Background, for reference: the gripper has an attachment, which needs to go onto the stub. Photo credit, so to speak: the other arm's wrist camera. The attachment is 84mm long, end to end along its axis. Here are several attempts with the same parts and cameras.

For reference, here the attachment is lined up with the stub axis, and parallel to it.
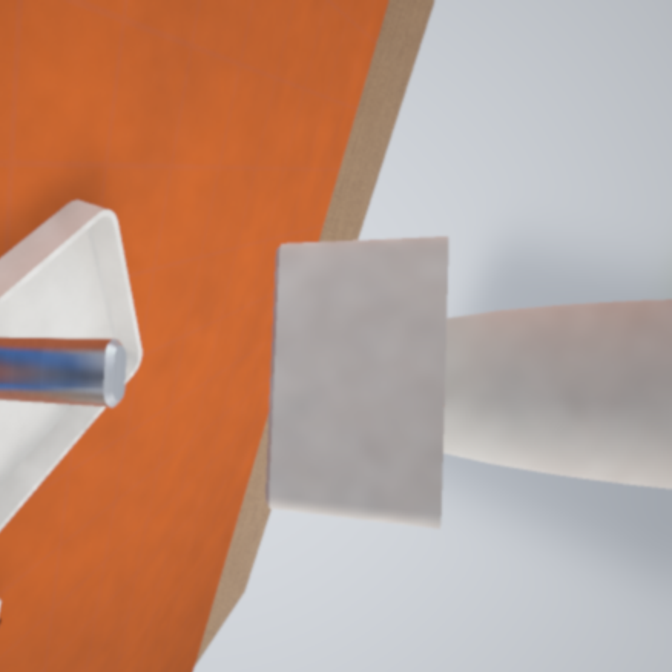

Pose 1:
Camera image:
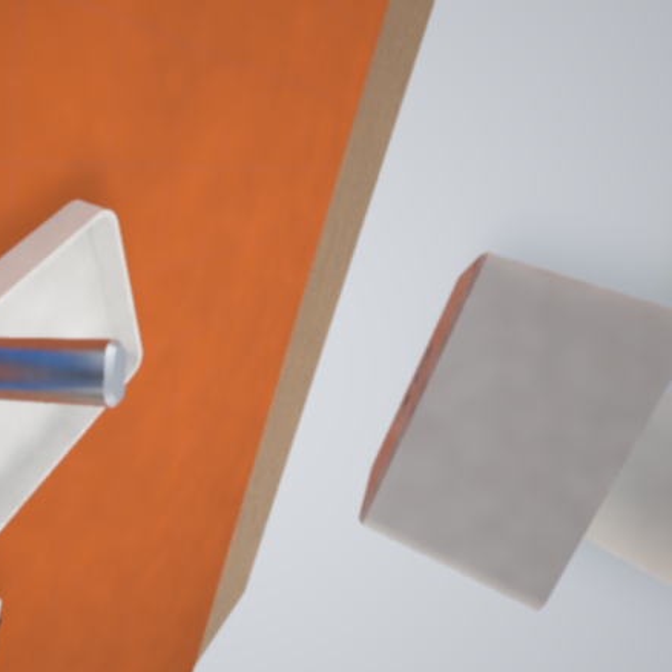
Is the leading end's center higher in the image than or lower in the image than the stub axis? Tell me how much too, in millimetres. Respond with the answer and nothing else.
0.0 mm
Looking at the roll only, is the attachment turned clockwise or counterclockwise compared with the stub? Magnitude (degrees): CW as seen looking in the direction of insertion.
7.8 deg counterclockwise
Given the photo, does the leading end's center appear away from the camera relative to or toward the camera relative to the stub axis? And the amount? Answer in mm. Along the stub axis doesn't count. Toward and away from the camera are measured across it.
1.2 mm toward
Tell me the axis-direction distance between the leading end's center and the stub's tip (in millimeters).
23.7

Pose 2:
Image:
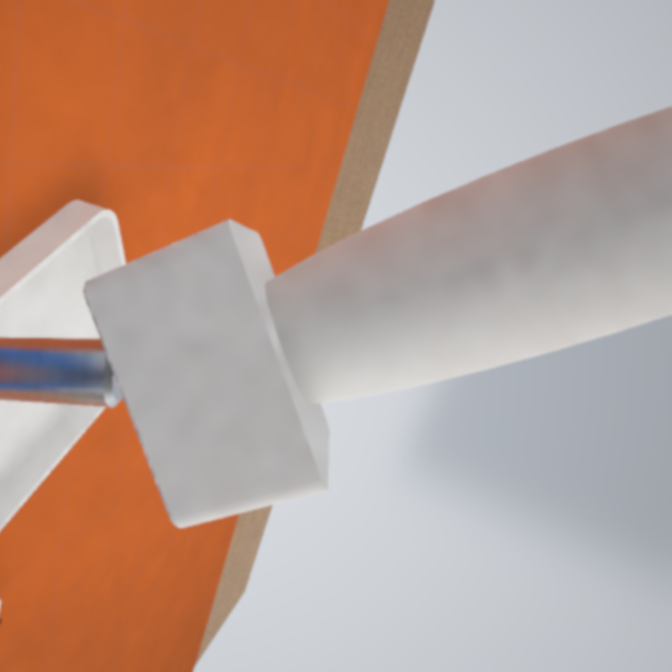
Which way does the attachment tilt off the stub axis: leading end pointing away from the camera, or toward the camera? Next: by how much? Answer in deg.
0.9 deg toward
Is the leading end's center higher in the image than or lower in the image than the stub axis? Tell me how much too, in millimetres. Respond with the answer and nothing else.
1.0 mm lower
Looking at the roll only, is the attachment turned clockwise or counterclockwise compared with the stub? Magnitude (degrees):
14.2 deg counterclockwise
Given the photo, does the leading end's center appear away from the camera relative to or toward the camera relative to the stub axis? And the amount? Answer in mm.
3.4 mm toward
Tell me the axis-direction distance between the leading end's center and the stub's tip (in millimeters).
5.3

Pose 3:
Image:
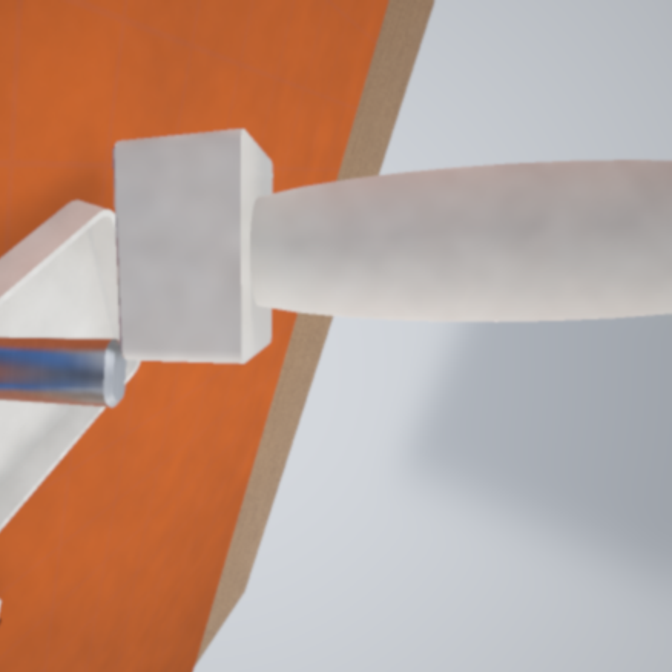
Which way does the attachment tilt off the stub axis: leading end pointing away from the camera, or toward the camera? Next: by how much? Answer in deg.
2.4 deg toward
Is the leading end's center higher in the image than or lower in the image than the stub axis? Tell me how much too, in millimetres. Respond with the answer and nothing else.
10.5 mm higher
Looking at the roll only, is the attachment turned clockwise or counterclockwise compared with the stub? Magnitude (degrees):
13.3 deg counterclockwise
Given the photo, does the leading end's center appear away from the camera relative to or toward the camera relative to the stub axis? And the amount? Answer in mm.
5.4 mm away
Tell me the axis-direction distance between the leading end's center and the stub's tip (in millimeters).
0.5

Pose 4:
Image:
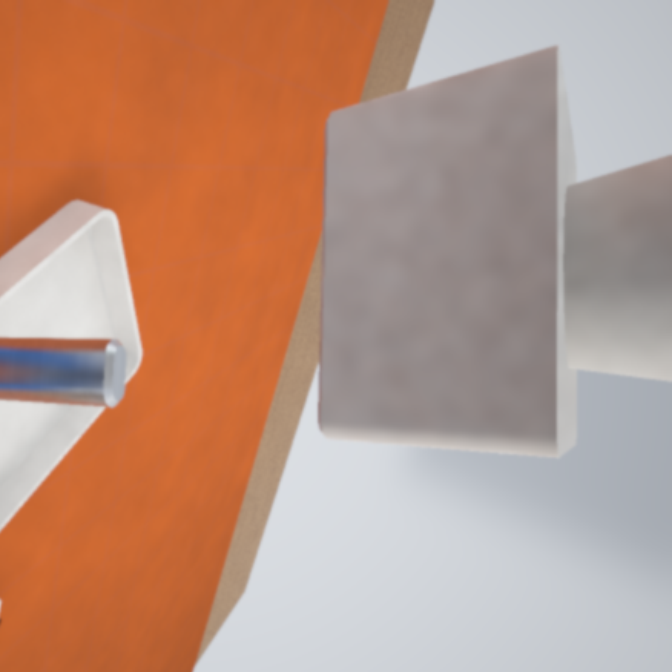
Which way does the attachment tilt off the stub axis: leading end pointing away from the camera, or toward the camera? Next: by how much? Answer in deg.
17.4 deg away
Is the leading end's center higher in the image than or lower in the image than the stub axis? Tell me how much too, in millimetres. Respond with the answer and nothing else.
6.0 mm higher
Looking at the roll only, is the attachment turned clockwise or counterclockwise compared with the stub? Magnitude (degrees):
0.2 deg counterclockwise
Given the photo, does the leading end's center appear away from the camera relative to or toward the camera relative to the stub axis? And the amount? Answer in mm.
6.3 mm toward
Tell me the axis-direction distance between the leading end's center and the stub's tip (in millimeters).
20.7

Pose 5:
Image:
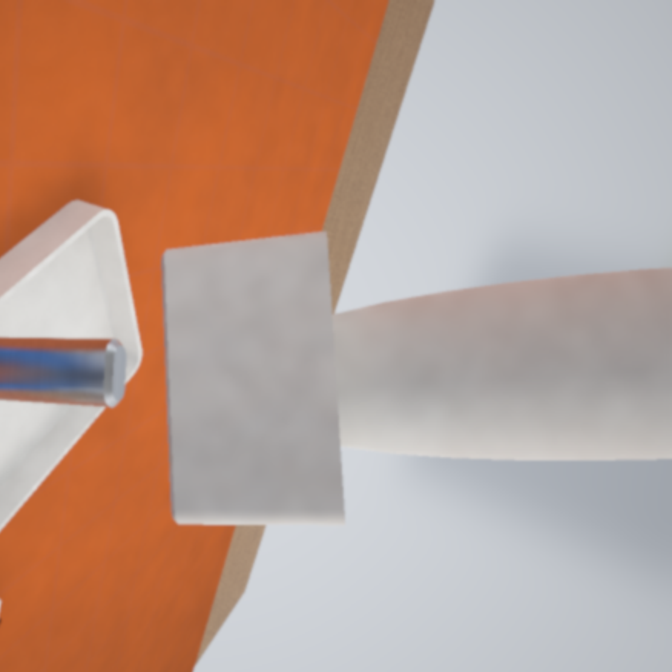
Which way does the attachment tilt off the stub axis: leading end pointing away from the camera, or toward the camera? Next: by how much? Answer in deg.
6.3 deg toward
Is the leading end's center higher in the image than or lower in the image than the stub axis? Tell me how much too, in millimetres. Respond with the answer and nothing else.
1.0 mm lower
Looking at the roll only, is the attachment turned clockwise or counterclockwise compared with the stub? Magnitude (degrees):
0.0 deg
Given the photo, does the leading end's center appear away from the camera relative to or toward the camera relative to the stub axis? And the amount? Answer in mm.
3.6 mm toward
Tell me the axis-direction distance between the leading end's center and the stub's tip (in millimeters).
8.0

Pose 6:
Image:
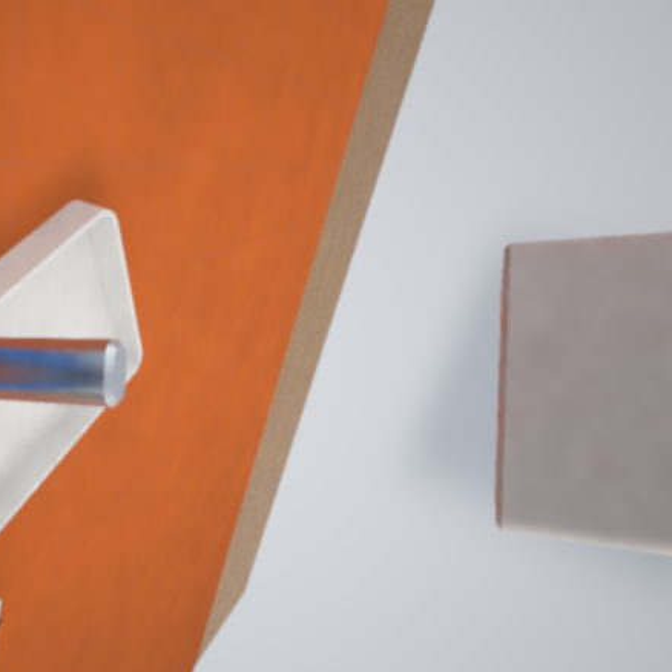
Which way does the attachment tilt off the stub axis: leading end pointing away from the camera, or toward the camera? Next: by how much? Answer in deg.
9.0 deg away
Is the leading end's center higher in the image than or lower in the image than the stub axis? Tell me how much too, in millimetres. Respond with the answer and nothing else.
0.1 mm lower
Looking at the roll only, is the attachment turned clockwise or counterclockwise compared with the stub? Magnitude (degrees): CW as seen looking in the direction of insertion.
0.4 deg counterclockwise
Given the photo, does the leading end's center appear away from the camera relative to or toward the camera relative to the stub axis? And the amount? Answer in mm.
2.0 mm away
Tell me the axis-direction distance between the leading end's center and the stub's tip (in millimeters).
29.5
